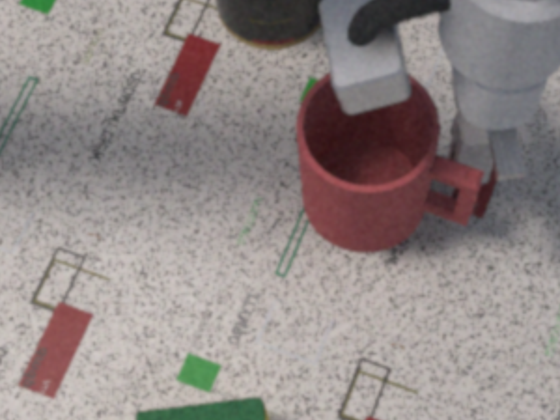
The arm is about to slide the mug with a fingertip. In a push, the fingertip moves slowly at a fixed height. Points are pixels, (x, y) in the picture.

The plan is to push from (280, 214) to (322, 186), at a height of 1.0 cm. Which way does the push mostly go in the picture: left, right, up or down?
right

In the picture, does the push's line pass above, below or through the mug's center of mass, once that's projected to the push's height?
Above it

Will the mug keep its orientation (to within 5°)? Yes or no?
No
